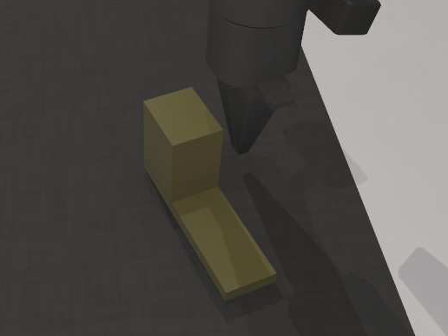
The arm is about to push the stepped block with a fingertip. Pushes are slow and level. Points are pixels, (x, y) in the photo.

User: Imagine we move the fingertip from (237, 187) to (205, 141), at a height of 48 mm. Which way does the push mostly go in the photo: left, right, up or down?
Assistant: up

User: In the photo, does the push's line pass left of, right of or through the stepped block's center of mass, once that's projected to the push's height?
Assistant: Right of it

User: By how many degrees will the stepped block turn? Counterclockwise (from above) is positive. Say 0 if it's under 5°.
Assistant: 6
